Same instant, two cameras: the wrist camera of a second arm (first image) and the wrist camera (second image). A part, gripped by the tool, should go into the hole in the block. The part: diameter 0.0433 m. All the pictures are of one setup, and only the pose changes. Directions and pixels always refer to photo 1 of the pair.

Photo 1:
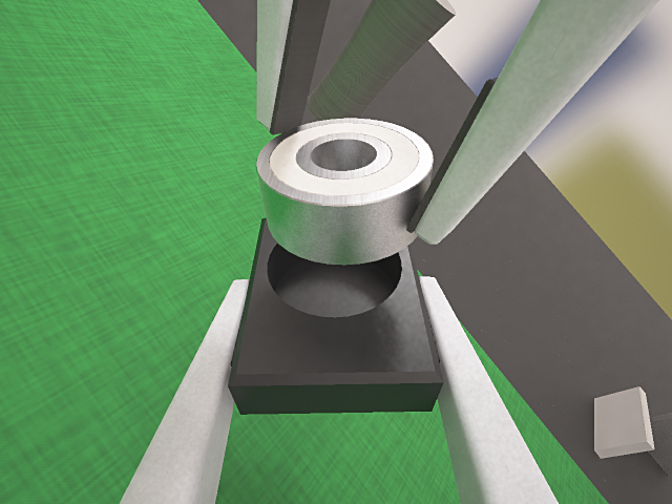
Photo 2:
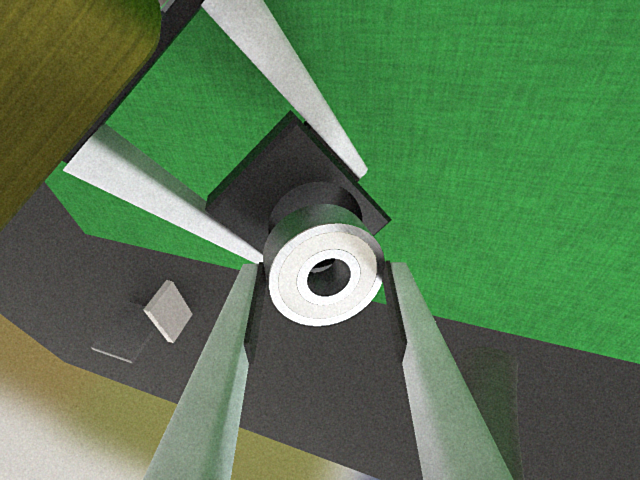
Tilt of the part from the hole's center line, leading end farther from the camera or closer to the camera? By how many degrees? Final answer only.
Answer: 2 degrees closer
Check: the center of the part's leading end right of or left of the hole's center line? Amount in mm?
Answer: 3 mm right
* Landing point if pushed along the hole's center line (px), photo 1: (344, 268)
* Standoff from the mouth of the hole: 23 mm

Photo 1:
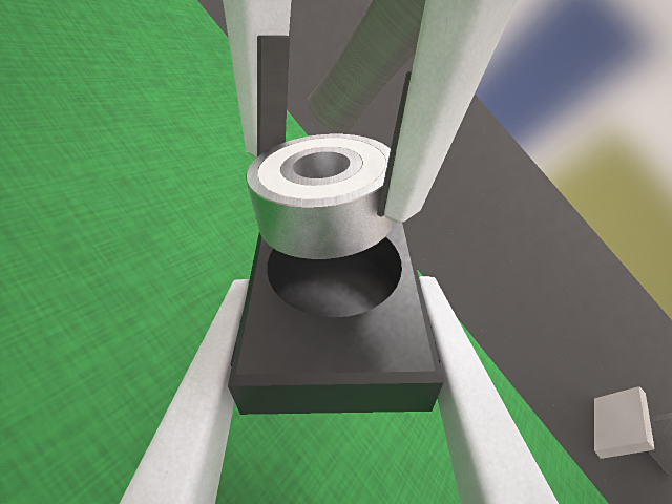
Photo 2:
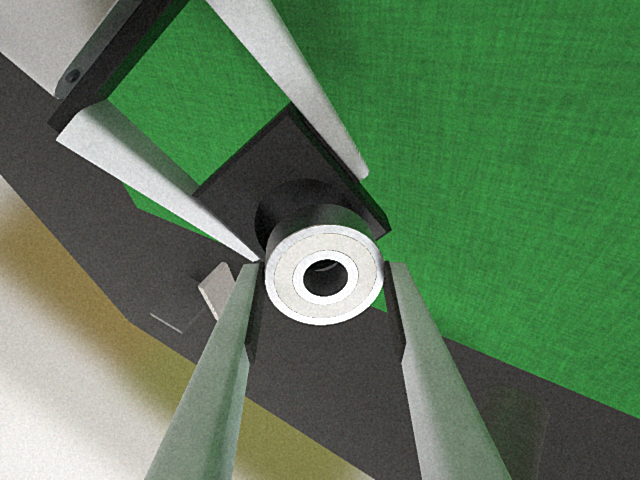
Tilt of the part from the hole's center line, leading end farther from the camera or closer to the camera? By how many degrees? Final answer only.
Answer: 4 degrees closer
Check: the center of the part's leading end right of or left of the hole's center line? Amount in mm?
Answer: 2 mm left
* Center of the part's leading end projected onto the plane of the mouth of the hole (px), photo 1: (328, 246)
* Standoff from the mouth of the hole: 14 mm

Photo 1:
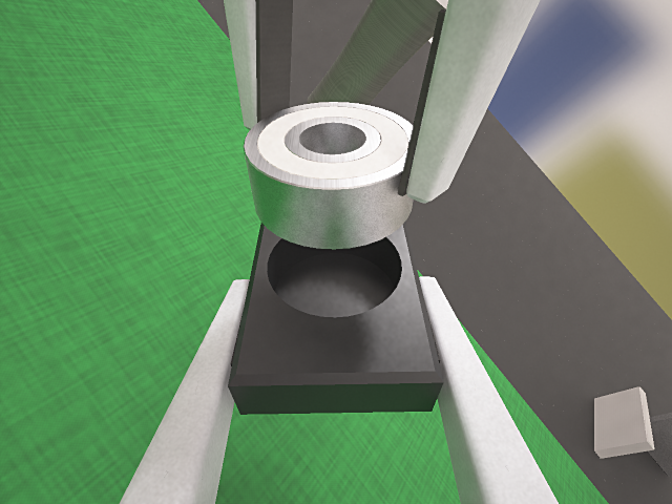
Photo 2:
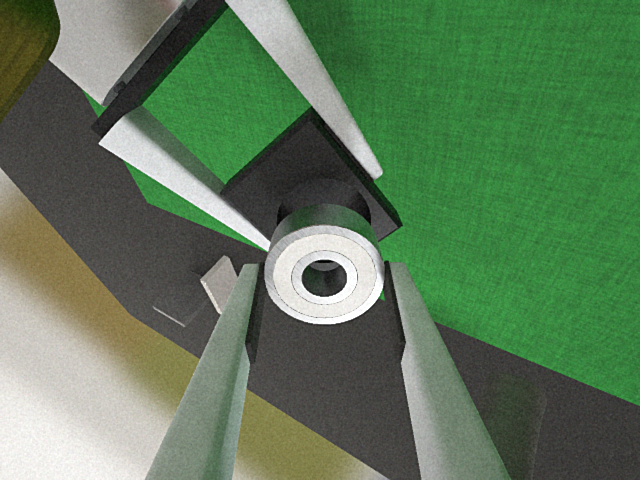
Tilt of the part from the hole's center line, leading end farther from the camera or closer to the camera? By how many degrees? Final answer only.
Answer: 0 degrees
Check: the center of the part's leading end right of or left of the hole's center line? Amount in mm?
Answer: 0 mm
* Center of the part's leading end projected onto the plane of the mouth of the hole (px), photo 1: (334, 262)
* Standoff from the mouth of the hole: 27 mm

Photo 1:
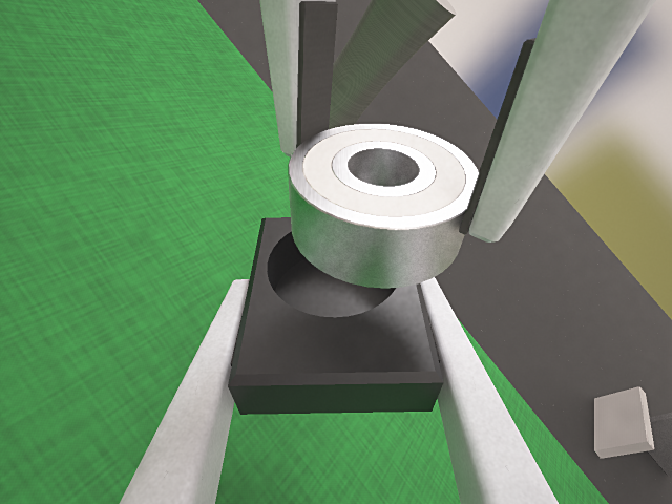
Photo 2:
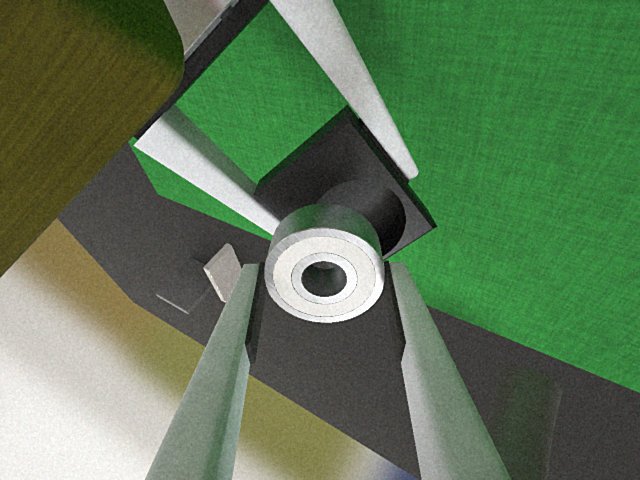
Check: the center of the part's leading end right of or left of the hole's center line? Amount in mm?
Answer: 11 mm right
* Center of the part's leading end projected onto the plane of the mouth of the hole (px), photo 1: (370, 287)
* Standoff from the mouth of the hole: 25 mm

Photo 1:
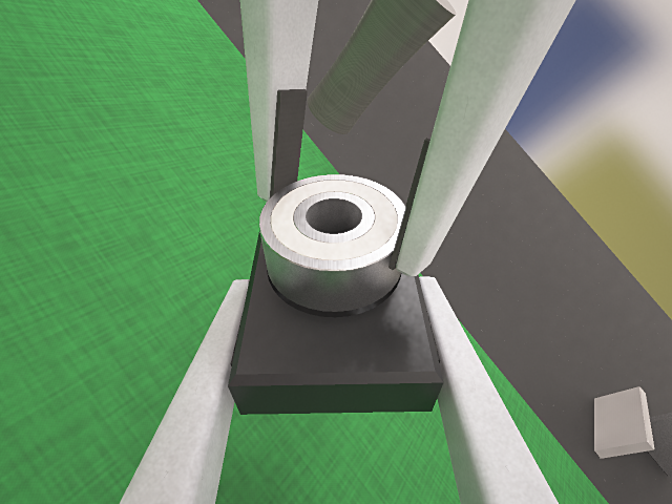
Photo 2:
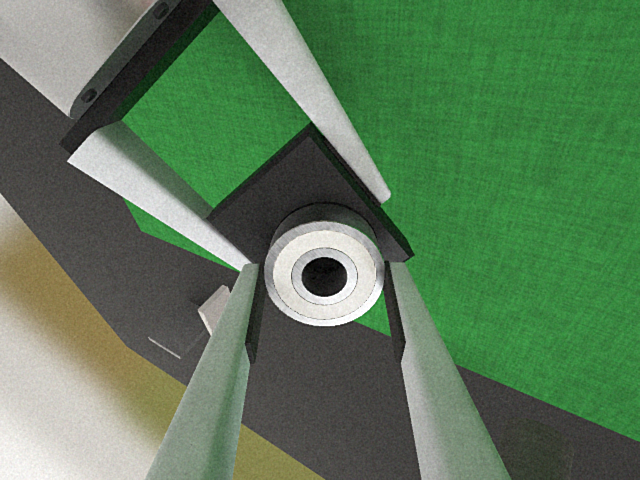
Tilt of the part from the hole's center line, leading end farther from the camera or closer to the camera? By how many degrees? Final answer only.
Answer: 0 degrees
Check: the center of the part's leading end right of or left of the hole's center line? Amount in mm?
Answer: 0 mm
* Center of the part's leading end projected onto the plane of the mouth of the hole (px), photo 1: (334, 262)
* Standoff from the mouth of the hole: 3 mm

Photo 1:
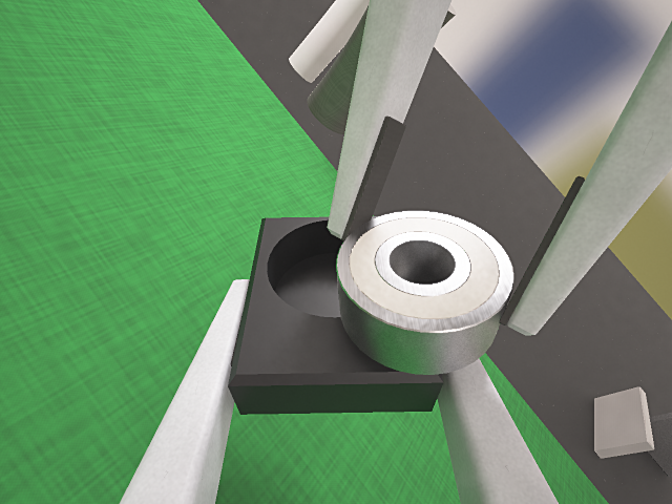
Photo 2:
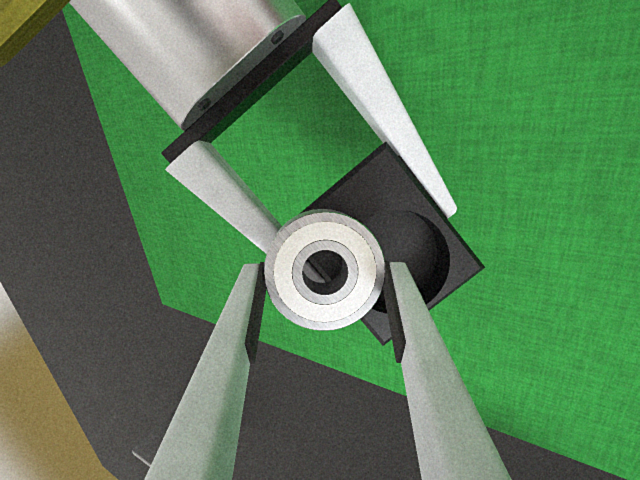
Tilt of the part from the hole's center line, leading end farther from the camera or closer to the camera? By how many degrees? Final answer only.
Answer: 2 degrees closer
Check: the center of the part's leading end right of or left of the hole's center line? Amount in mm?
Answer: 26 mm right
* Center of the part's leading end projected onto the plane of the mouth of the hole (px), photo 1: (414, 311)
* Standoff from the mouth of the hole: 3 mm
